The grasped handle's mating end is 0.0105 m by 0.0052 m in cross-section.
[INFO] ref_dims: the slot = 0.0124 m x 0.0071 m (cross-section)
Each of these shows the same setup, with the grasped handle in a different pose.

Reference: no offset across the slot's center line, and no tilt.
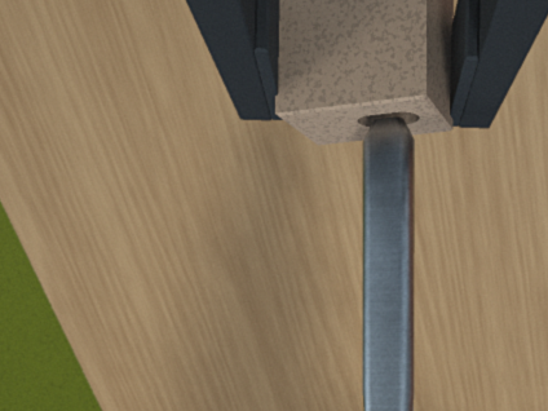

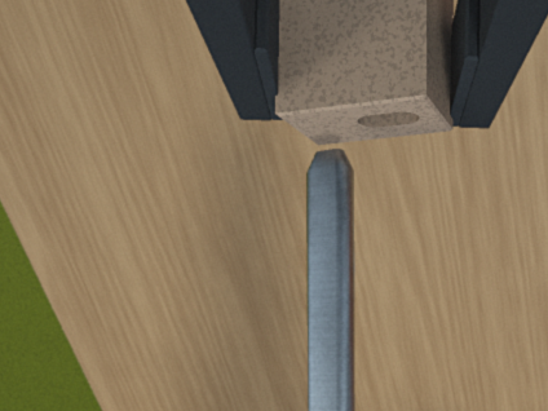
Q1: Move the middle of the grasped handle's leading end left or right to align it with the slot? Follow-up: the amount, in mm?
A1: right, 11.6 mm
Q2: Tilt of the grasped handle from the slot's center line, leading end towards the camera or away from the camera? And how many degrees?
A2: towards, 1 degree
